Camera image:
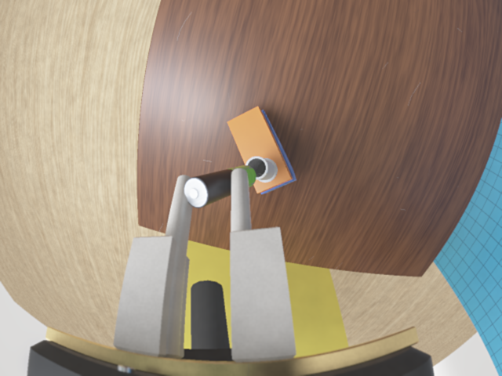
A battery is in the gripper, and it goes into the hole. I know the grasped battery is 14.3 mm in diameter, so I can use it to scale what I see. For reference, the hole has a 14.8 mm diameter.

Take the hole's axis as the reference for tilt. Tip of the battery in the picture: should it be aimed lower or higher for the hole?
lower
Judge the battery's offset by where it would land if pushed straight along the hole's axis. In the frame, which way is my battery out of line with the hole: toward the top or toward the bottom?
bottom
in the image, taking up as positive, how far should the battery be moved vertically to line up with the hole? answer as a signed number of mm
+7.3 mm
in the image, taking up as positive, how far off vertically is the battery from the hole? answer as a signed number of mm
-7.3 mm
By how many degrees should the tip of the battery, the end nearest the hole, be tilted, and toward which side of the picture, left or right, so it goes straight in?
11.2° to the left
